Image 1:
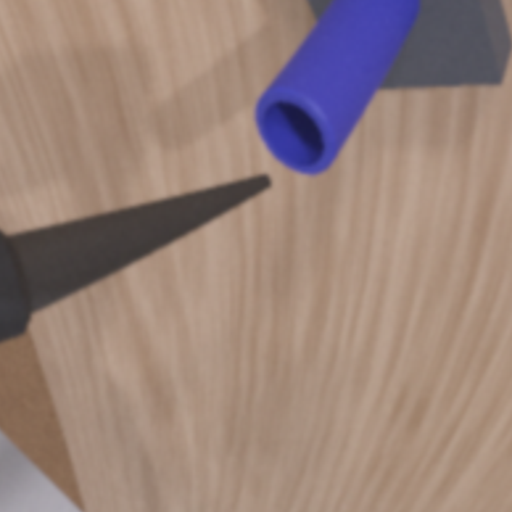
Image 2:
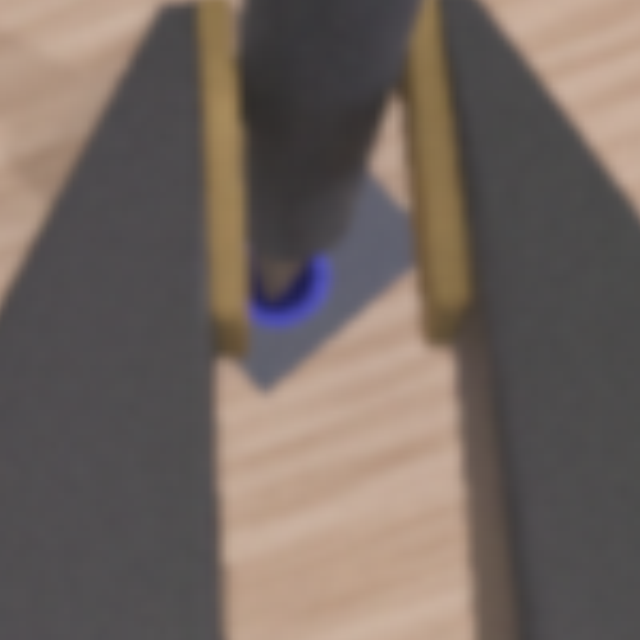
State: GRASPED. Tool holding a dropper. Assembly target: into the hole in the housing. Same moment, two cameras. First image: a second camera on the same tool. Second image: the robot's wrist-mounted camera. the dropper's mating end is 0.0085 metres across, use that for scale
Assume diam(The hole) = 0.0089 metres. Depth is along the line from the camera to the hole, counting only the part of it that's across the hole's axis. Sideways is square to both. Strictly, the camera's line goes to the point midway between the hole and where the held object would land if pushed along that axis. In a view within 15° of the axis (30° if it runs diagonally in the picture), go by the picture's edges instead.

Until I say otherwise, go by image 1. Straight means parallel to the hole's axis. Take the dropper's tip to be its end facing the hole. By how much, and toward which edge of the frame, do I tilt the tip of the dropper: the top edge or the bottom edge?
23° toward the top edge
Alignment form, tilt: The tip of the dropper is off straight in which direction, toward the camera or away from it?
The tip is off straight by 2° toward the camera.
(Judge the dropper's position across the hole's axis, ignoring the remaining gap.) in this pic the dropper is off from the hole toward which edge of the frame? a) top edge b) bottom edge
b
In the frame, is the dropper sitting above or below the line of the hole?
Below
